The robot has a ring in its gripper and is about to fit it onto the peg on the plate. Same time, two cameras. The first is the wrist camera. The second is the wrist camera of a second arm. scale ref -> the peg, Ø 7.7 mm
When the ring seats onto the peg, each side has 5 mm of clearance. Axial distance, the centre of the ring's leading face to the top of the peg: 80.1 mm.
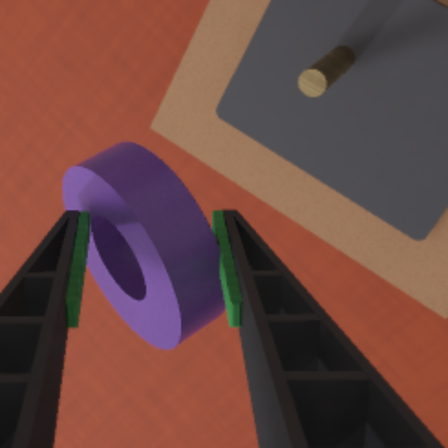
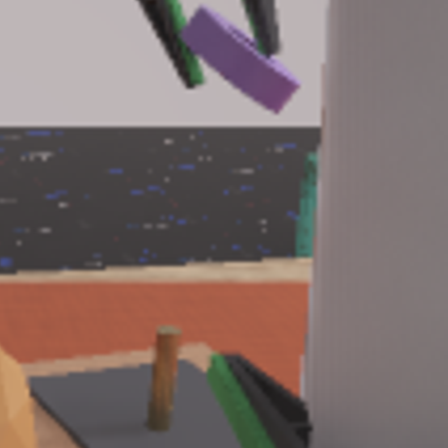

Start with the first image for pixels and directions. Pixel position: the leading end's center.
[164, 230]
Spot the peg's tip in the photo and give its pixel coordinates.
[312, 83]
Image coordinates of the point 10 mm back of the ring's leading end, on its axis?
[122, 255]
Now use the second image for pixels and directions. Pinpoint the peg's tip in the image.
[168, 330]
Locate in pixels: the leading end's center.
[228, 72]
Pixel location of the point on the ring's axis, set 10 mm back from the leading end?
[249, 46]
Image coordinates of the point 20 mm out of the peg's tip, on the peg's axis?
[175, 268]
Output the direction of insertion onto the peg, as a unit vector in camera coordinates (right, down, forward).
[-0.04, 0.97, 0.25]
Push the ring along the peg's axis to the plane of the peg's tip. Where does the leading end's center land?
[204, 327]
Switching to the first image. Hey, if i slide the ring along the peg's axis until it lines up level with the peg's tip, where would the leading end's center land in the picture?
[288, 119]
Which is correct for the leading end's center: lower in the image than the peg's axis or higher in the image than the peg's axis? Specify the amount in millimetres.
11.0 mm lower
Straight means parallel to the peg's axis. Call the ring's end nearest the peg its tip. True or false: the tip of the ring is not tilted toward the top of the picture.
False
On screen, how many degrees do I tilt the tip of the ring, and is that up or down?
15.7°, down
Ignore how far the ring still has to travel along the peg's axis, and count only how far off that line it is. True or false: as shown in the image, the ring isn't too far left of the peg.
False
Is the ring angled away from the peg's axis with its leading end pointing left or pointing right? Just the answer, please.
Right
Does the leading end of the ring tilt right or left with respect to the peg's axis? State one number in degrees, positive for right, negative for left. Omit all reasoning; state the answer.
+28.9
